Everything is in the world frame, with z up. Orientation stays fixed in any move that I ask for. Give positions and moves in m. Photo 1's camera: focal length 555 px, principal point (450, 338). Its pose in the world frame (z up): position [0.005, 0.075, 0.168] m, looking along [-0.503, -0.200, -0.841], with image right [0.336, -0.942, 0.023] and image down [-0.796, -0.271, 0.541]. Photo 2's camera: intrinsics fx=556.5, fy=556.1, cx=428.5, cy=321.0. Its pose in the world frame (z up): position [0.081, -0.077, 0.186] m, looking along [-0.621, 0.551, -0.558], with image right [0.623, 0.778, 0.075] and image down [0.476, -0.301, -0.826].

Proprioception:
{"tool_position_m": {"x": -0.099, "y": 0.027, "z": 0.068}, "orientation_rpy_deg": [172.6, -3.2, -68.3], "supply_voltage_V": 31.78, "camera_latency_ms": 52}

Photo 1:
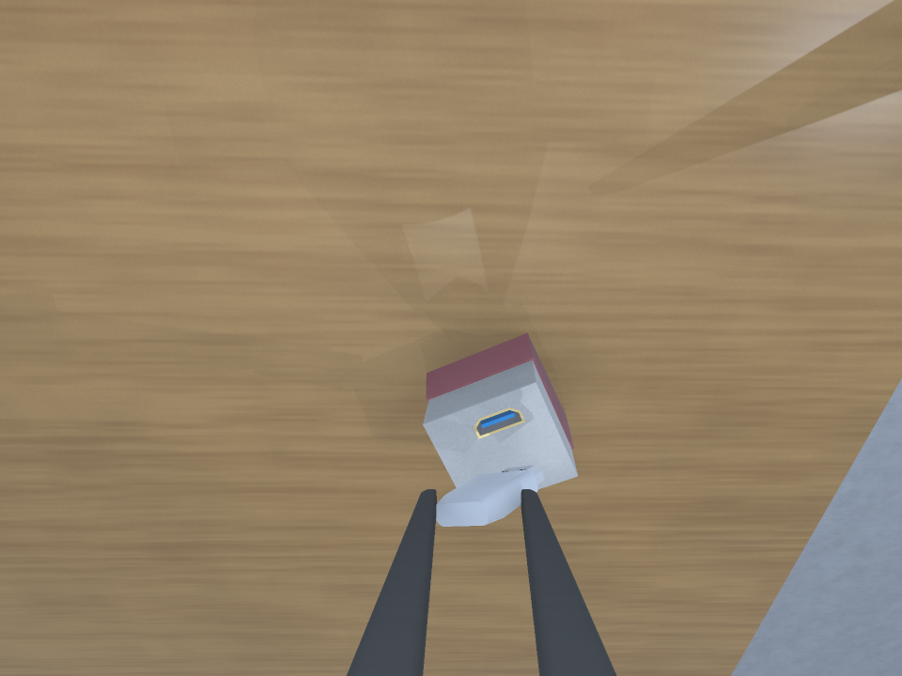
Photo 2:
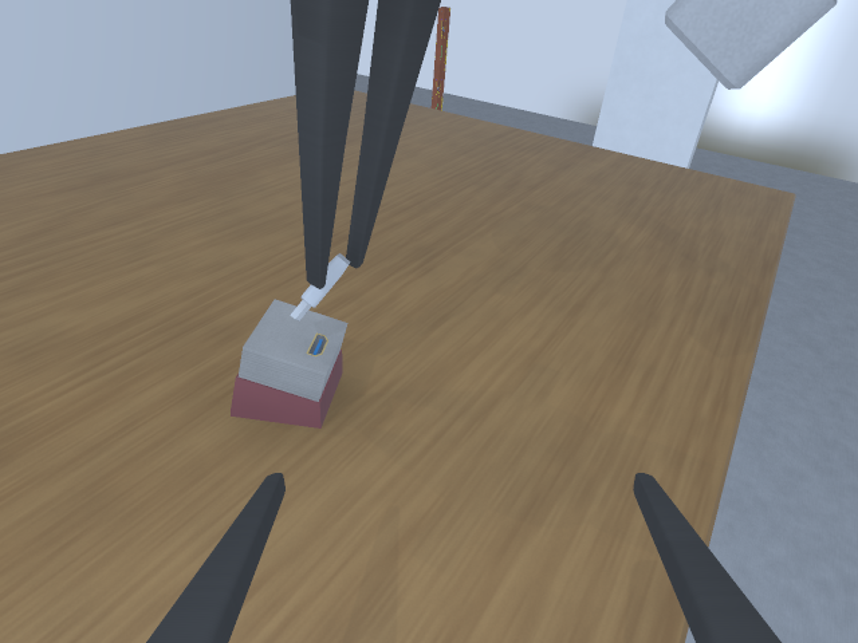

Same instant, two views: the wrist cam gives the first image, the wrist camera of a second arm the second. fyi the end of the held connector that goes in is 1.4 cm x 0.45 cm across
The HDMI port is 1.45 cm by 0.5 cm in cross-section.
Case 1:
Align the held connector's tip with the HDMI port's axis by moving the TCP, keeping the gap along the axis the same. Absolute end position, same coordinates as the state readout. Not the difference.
{"x": -0.093, "y": 0.037, "z": 0.065}
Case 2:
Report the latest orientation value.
[172.6, -3.2, -68.3]
